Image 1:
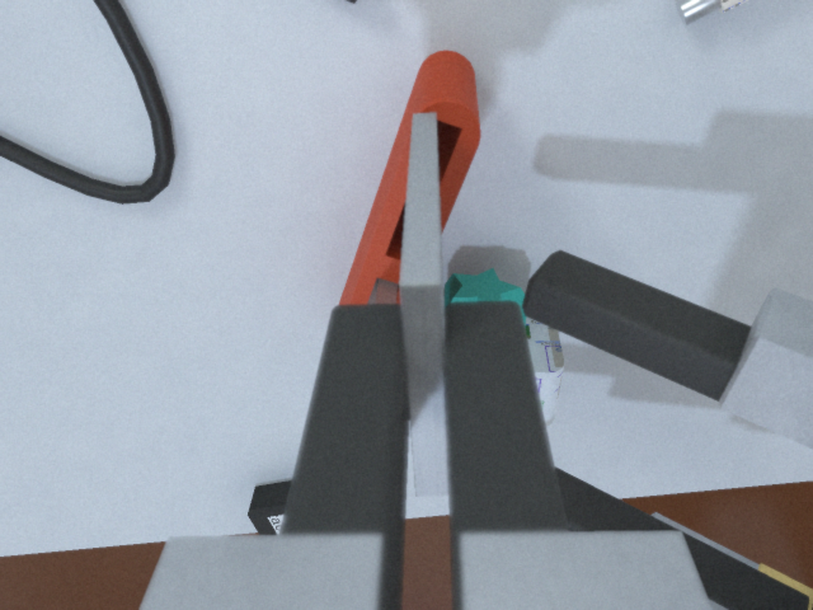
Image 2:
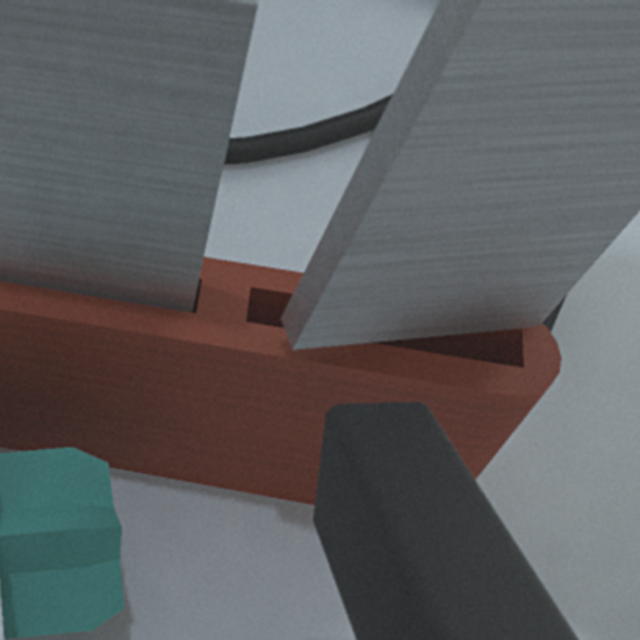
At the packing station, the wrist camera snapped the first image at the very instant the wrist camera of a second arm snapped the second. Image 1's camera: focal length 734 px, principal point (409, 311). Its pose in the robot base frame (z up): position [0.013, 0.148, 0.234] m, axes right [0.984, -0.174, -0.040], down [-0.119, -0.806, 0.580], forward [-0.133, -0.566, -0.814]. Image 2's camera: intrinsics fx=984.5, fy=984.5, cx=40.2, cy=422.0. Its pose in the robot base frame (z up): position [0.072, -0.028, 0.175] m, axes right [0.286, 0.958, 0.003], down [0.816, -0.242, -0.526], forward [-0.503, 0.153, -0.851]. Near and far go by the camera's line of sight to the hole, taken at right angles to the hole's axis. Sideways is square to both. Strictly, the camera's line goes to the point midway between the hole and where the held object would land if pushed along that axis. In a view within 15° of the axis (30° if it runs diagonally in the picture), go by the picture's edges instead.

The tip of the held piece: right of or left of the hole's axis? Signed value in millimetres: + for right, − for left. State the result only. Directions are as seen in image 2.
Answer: 3.6
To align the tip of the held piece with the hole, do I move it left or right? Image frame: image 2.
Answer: Left
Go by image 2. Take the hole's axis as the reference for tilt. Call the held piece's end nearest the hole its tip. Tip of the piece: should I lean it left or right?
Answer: Right.
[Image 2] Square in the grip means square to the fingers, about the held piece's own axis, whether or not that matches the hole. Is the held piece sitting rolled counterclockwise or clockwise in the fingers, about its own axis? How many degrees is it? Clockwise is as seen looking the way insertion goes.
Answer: Counterclockwise, 1°
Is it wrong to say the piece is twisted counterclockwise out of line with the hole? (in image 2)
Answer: No
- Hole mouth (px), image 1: (421, 195)
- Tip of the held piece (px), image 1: (428, 190)
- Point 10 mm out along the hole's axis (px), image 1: (420, 212)
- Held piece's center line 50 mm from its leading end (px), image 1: (427, 272)
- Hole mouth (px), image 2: (383, 326)
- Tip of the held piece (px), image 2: (411, 323)
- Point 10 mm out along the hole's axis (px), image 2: (402, 287)
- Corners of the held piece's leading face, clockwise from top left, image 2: (280, 319), (522, 297), (538, 327), (292, 350)
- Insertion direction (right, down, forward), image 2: [0.00, 0.53, 0.85]
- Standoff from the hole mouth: 3.0 mm
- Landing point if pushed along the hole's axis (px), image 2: (405, 334)
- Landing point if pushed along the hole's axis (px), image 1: (428, 186)
